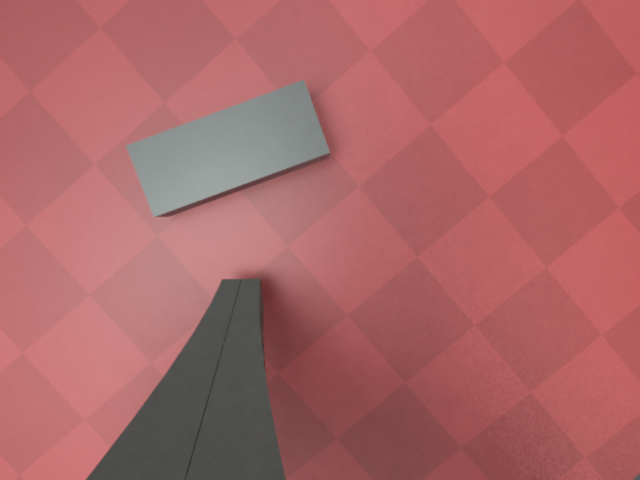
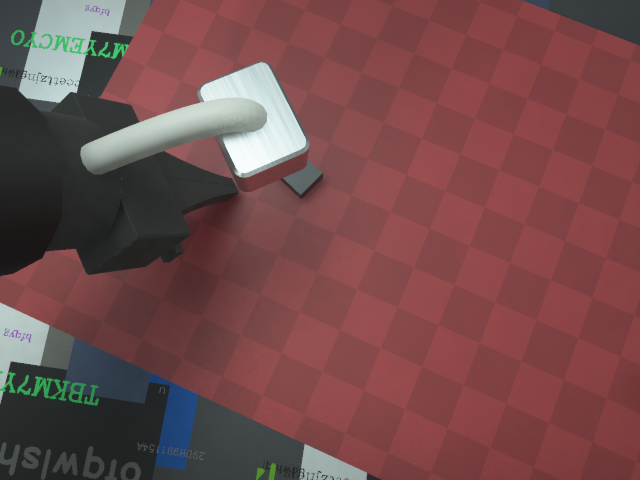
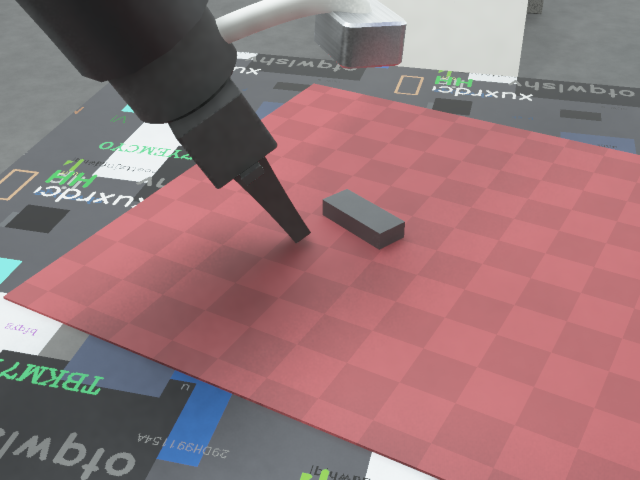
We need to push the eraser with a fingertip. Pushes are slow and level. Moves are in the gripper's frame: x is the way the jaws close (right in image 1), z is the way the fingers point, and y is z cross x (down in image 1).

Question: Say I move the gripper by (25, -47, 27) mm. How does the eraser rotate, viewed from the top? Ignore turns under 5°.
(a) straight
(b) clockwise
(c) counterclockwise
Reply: c

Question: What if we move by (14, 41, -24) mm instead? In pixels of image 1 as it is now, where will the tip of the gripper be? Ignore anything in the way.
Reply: (293, 439)

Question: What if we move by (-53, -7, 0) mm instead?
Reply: (62, 275)
